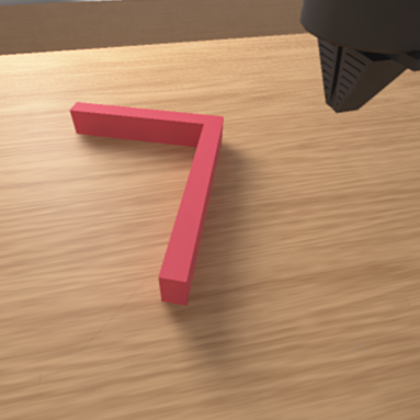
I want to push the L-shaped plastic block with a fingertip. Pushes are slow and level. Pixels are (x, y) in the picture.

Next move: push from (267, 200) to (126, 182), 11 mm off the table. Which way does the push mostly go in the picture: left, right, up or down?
left

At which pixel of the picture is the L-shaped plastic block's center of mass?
(169, 157)

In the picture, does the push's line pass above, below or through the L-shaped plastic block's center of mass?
Below it

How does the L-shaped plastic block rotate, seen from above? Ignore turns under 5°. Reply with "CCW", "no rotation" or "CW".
CW
